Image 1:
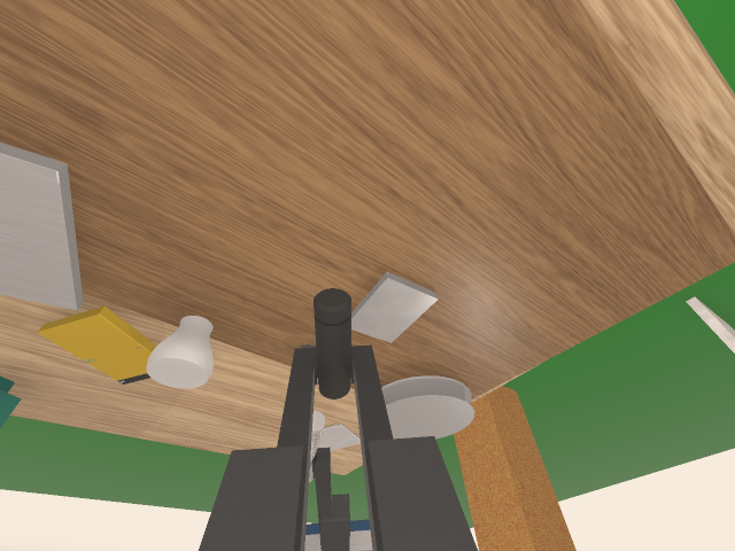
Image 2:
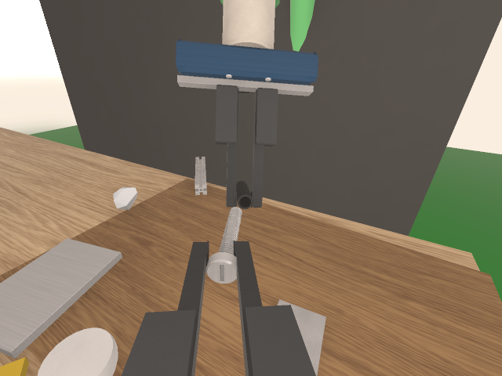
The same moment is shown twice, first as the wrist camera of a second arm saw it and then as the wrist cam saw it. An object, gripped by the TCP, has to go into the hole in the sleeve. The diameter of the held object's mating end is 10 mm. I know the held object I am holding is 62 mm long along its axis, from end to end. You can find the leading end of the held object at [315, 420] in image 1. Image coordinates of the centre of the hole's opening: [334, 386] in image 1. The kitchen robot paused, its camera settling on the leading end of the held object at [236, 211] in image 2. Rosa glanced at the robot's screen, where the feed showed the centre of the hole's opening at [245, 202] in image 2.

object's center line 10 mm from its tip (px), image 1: [312, 429]
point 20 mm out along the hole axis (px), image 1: [335, 416]
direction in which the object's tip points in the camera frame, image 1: [0.22, -0.71, -0.67]
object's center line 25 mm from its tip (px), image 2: [231, 231]
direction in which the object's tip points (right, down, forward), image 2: [0.07, -0.47, 0.88]
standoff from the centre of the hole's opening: 22.2 mm
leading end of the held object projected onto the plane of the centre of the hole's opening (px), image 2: [234, 202]
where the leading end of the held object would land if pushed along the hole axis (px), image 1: [312, 387]
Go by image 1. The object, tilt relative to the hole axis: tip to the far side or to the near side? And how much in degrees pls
12.3° to the near side
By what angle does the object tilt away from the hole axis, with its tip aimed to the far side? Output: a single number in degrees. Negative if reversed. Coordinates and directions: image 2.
-9.3
